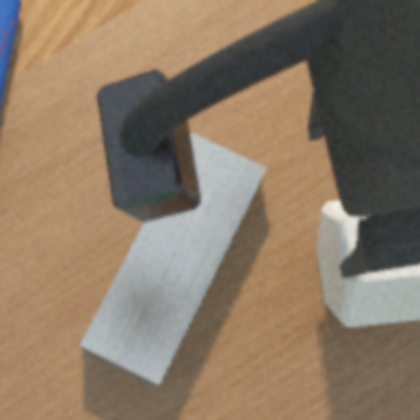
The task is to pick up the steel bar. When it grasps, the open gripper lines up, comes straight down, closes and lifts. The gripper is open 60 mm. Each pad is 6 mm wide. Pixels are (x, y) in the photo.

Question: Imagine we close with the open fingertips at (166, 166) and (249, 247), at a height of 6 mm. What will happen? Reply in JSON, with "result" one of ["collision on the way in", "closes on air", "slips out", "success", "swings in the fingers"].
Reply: {"result": "swings in the fingers"}
